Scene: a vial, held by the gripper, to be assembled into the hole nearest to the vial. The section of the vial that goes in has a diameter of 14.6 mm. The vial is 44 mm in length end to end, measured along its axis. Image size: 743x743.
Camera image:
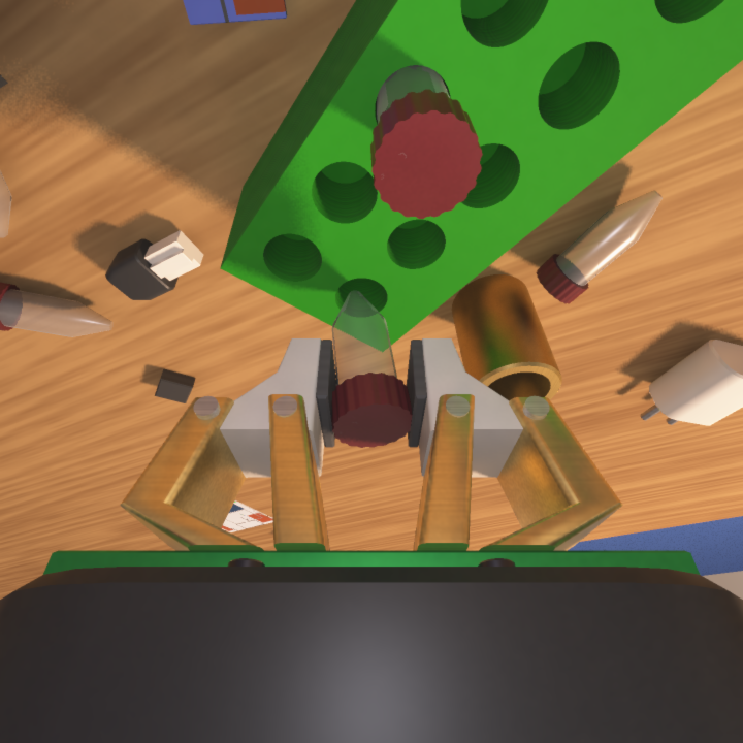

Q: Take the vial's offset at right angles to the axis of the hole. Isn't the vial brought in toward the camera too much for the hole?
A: Yes
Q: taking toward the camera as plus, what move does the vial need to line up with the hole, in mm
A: -3.1 mm
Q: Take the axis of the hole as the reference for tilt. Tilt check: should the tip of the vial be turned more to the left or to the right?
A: right
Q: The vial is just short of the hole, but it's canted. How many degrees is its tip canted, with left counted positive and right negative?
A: +5°
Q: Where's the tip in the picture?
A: (354, 295)
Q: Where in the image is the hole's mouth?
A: (361, 298)
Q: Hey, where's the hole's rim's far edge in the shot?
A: (361, 317)
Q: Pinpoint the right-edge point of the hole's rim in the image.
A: (387, 298)
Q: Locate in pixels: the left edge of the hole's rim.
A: (335, 299)
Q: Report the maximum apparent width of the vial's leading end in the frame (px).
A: 13 px
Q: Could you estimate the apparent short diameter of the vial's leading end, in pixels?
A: 10 px
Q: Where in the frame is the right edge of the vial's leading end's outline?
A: (361, 294)
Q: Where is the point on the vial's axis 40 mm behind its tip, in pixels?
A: (371, 413)
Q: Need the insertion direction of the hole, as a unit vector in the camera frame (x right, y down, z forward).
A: [-0.04, -0.78, 0.62]
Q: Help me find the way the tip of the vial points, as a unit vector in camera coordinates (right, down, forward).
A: [-0.12, -0.78, 0.62]
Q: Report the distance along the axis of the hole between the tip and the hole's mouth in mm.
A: 2.0 mm
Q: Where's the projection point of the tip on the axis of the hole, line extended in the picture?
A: (361, 303)
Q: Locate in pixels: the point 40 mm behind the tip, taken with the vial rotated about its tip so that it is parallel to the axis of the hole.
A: (357, 414)
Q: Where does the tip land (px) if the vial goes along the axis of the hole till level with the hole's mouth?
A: (354, 290)
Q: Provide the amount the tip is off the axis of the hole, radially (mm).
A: 3.6 mm
